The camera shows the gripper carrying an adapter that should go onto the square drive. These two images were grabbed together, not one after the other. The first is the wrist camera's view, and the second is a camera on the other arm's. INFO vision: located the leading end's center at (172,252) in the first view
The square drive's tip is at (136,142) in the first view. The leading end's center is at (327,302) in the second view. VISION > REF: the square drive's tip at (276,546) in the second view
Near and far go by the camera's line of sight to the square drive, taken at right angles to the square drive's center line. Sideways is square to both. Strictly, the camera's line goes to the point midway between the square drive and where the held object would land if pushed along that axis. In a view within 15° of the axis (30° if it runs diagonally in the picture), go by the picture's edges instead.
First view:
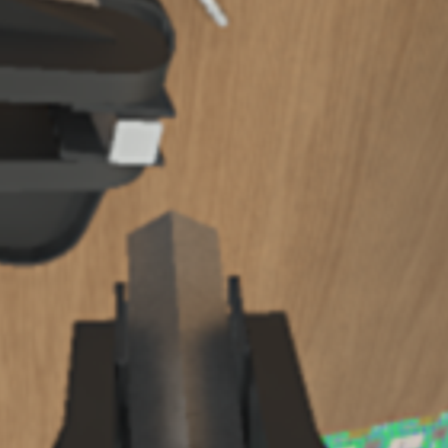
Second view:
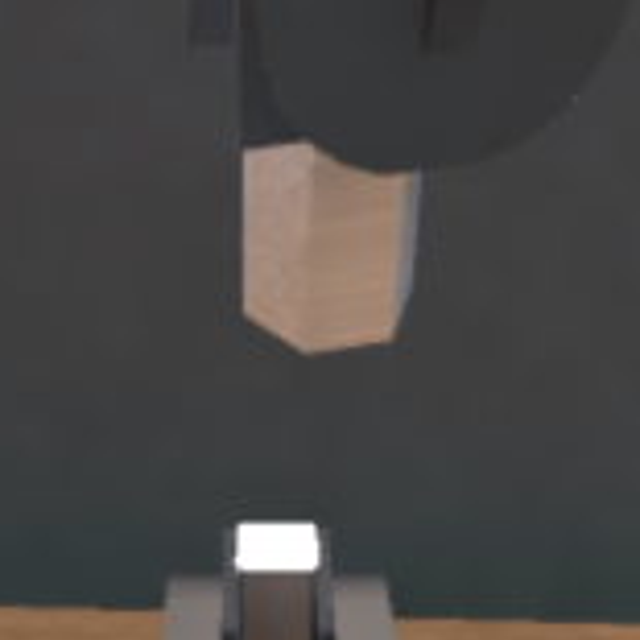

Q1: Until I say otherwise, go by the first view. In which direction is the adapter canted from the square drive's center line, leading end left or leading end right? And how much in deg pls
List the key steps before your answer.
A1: Leading end at (172,252)
30 mm back along its center line: (183,404)
If it were straight, that would be at (244,408)
The difference has a component of 53.3 px left
At about 9.2 px/mm, that's 53.3 / 9.2 = 5.8 mm
Its tail end leans asin(5.8 / 30) = 11° that way, so its leading end points right
Final answer: 11 degrees right
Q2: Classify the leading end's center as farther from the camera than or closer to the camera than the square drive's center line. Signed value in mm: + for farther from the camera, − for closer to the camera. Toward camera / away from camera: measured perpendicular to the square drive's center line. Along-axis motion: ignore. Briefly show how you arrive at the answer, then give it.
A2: The first view: leading end at (172,252), square drive at (136,142)
The second view: leading end at (327,302), square drive at (276,546)
Let g be the gap along the axis, d the offset away from the first view's camera, and s the offset to the right in the first view
s ≈ -1.8 mm
In the first view it looks 14.3 mm out along the axis: 0.55 g + 0.83 d + 0.01 s = 14.3
In the second view it looks 18.2 mm out along the axis: 0.85 g + 0.3 d + 0.44 s = 18.2
Solving: g = 21.2 mm, d = 3.2 mm
Final answer: 3.2
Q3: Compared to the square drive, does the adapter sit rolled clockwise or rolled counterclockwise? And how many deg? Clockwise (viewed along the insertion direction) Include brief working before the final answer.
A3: Across its leading end, its midline runs from (128,254) to (217,250)
Matched to the square drive, that would run from (128,245) to (216,259)
So it's rolled about 14° counterclockwise
Final answer: 14 degrees counterclockwise
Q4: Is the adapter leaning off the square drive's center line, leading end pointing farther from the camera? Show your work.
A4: Leading end at (172,252)
30 mm back along its center line: (183,404)
If it were straight, that would be at (244,408)
The difference has a component of 24.0 px closer to the camera
At about 6.43 px/mm, that's 24.0 / 6.43 = 3.7 mm
Its tail end leans asin(3.7 / 30) = 7° that way, so its leading end points farther from the camera
Final answer: yes
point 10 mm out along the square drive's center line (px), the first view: (154,181)
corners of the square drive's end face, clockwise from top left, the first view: (118,120), (162,123), (153,164), (109,161)
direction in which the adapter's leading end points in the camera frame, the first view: [-0.02, -0.63, 0.78]
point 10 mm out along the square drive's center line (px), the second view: (278,438)
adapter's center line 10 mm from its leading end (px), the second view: (333,186)
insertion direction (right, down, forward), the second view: [0.00, 0.80, 0.61]
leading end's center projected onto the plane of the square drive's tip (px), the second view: (319,544)
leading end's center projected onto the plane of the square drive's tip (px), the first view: (132,165)
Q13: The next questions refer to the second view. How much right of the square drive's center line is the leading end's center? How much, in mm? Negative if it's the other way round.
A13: 3.6
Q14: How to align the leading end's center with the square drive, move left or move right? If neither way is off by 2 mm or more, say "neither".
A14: left
